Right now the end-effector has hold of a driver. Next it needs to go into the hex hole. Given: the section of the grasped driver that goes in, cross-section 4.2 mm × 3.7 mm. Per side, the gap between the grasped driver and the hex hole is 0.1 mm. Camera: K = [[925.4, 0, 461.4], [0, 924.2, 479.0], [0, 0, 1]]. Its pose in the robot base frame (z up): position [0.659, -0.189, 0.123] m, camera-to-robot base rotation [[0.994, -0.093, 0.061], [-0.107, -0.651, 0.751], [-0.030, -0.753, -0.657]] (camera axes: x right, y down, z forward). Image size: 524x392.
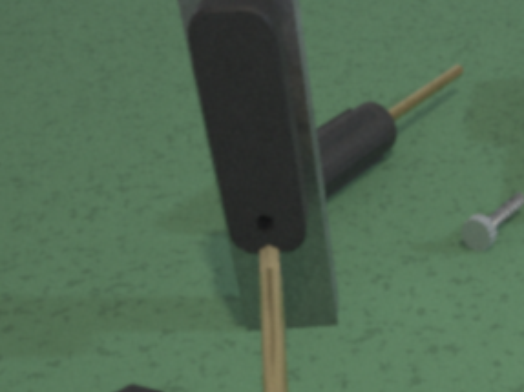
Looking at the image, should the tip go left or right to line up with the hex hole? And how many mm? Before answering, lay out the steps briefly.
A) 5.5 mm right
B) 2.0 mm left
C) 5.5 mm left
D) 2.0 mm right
Tip at [269, 254], hex hole at [264, 223]
Gap along the axis ≈ 16.6 mm
Pushed straight in, it lands at [275, 218]
Its miss has a component of 9.5 px right
Scale that way ≈ 4.75 px/mm
Offset = 9.5 / 4.75 = 2.0 mm
=> B
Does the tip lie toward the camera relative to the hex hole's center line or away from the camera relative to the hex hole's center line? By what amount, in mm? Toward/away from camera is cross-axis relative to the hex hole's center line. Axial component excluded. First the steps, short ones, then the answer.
Tip at [269, 254], hex hole at [264, 223]
Gap along the axis ≈ 16.6 mm
Pushed straight in, it lands at [275, 218]
Its miss has a component of 7.5 px toward the camera
Scale that way ≈ 4.24 px/mm
Offset = 7.5 / 4.24 = 1.8 mm
=> toward, 1.8 mm
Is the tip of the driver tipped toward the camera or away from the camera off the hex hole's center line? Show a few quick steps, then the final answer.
If it were straight, the driver would be seen about 28° from end-on
It's seen about 26° from end-on
Its tail end leans 28 - 26 = 2° toward the camera, so its tip points away from the camera
=> away
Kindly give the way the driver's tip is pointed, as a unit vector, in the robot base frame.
[-0.07, 1.00, 0.00]
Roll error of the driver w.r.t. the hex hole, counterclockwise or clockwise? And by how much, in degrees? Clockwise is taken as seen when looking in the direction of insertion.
clockwise, 3 deg
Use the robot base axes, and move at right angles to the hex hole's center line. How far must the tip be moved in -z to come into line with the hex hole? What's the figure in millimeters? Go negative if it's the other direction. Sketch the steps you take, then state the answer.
Move right ≈ -2.0 mm, along [0.95, -0.03, -0.31]
Move away from the camera ≈ 1.8 mm, along [-0.31, 0.01, -0.95]
z: -2.0 × -0.31 + 1.8 × -0.95 = -1.1 mm
=> 1.1
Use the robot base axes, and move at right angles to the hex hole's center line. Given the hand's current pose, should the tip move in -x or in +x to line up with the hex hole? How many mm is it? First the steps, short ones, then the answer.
Move right ≈ -2.0 mm, along [0.95, -0.03, -0.31]
Move away from the camera ≈ 1.8 mm, along [-0.31, 0.01, -0.95]
x: -2.0 × 0.95 + 1.8 × -0.31 = -2.5 mm
=> -x, 2.5 mm
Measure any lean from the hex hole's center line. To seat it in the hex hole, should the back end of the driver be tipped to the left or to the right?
left
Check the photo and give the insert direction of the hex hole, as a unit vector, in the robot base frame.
[0.03, 1.00, 0.00]
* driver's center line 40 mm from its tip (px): [274, 361]
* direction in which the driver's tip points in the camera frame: [-0.18, -0.64, 0.75]
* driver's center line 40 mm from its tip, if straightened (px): [251, 364]
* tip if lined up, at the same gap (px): [258, 259]
